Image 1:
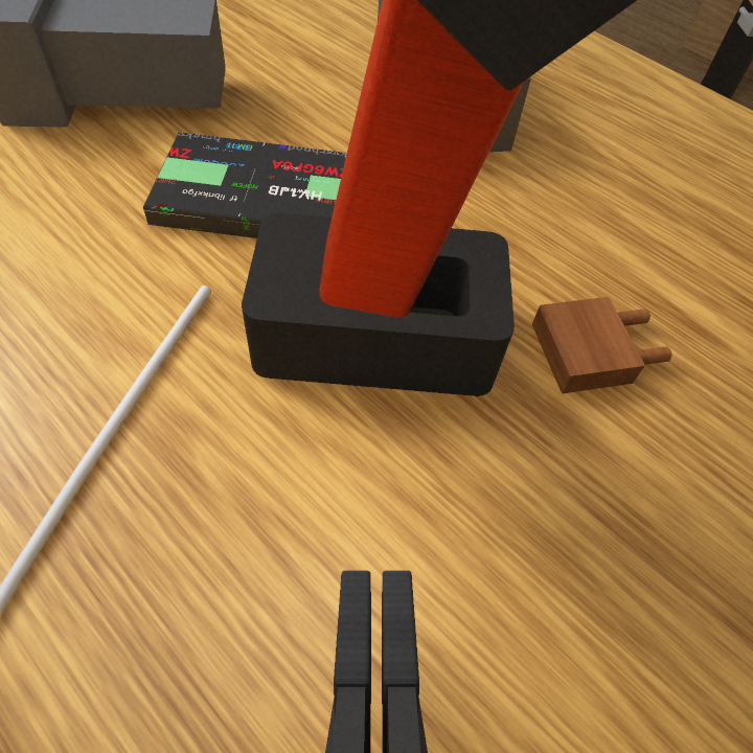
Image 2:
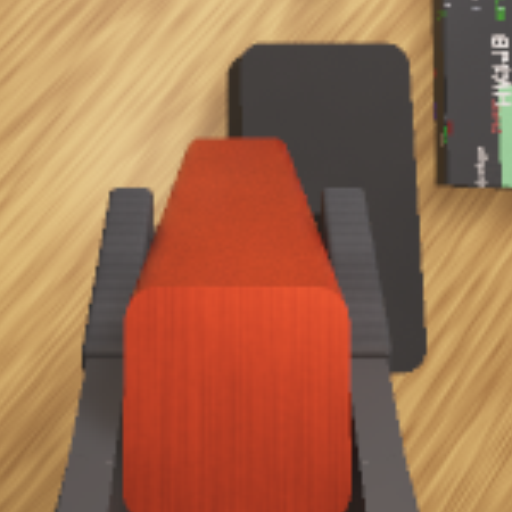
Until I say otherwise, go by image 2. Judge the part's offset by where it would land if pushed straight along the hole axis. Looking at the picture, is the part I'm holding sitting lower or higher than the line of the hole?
higher

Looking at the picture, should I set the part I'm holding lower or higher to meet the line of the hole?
lower

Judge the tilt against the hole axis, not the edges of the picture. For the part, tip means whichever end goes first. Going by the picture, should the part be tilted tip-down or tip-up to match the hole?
tip-down

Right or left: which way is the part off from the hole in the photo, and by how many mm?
Left, 24.5 mm

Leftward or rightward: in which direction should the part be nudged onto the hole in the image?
Rightward

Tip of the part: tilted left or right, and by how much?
Right by 8°

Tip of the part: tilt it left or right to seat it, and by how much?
Left by 8°

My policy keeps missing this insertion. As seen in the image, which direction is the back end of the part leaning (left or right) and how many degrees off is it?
Left, 8 degrees
